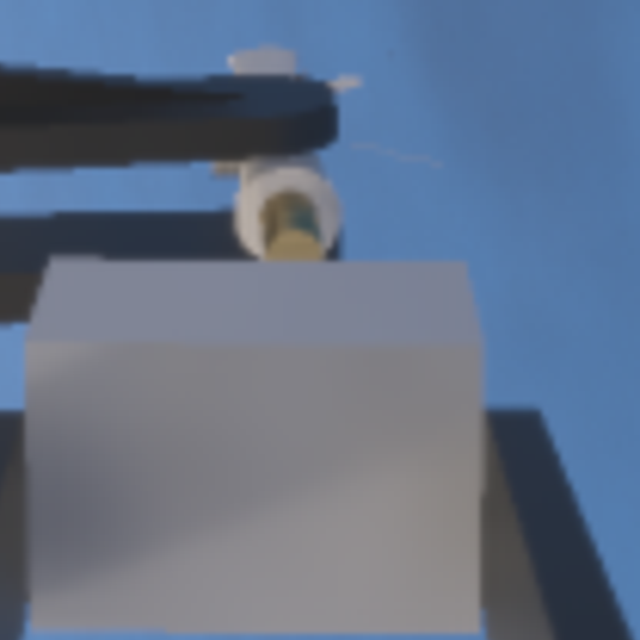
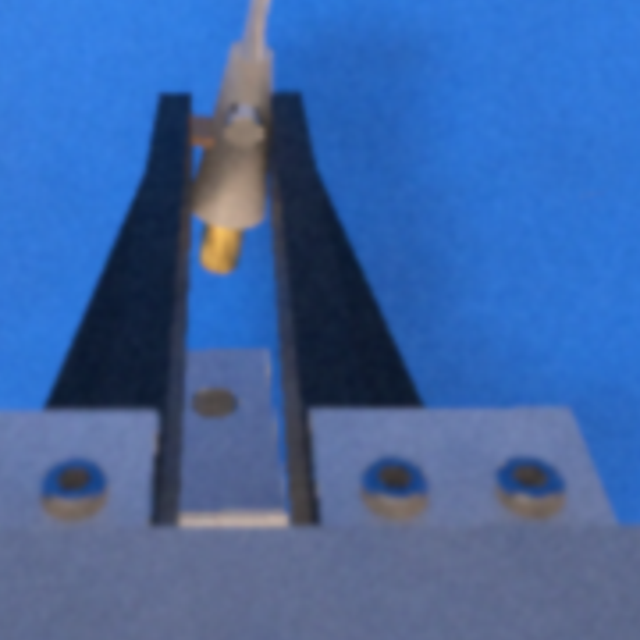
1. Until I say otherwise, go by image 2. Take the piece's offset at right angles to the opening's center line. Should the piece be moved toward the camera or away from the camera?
away from the camera
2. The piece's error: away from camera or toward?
Toward the camera.
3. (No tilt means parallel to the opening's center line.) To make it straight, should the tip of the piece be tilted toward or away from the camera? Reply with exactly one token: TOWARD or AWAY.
TOWARD
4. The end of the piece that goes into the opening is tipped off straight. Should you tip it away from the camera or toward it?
toward
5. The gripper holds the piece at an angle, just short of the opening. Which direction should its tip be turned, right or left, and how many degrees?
Right, 9 degrees
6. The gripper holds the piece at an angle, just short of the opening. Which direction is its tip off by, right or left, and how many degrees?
Left, 9 degrees
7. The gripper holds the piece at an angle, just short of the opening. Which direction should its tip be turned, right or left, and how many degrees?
Right, 9 degrees
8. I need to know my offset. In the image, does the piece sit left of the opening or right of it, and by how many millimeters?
Right of it, 0.7 mm
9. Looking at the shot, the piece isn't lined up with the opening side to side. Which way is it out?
Right
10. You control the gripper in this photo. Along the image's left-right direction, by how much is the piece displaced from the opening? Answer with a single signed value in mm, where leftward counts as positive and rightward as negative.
-0.7 mm
